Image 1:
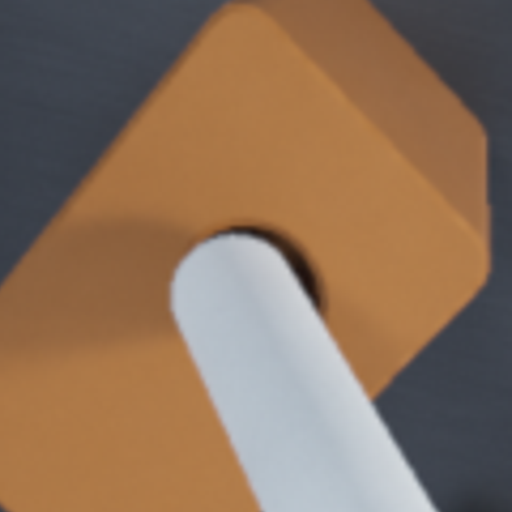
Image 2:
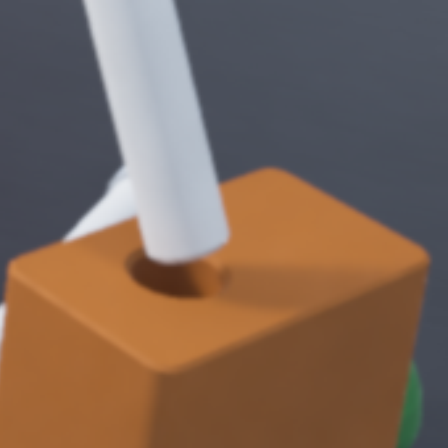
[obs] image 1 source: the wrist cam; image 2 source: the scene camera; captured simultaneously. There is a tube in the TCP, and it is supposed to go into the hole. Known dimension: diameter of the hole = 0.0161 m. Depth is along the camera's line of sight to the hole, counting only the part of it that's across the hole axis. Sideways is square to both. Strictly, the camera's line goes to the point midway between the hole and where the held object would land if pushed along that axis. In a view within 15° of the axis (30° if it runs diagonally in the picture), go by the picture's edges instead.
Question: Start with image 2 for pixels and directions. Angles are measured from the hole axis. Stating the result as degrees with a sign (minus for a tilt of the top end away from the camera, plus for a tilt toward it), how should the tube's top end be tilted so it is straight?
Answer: +9°
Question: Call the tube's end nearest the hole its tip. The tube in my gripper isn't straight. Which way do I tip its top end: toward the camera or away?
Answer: Toward the camera.
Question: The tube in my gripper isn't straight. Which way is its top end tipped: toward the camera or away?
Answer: Away from the camera.
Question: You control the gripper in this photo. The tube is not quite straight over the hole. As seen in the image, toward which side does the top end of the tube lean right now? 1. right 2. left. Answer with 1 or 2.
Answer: 2
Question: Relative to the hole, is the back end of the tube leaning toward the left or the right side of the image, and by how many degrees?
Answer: Toward the left side, 21 degrees
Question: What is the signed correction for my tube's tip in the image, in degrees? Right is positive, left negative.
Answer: -21°
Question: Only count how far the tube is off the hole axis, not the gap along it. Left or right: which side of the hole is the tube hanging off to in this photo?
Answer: right
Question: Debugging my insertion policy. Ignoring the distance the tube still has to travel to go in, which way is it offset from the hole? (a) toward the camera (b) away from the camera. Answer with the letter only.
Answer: a
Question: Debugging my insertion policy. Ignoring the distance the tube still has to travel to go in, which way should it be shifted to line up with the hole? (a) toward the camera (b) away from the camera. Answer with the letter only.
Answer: b
